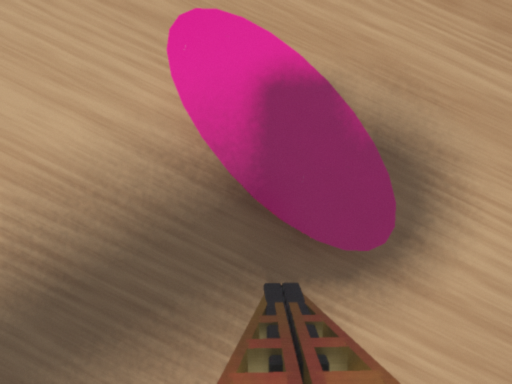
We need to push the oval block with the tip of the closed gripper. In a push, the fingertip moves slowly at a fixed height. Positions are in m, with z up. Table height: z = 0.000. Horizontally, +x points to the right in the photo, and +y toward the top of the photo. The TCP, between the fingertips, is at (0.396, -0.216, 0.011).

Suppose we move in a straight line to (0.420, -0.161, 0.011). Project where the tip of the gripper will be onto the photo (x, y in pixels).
(333, 168)

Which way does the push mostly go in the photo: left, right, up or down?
up

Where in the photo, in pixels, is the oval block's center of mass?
(276, 131)

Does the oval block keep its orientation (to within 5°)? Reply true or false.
false
